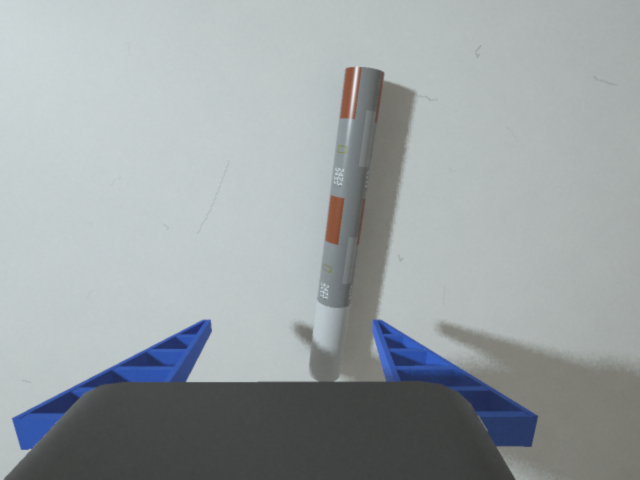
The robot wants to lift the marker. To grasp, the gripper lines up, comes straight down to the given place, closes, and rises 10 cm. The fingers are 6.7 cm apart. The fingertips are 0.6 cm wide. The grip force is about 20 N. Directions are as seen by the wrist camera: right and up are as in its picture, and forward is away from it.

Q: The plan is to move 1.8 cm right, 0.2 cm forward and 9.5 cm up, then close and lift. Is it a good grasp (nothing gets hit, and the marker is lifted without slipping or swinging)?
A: Yes
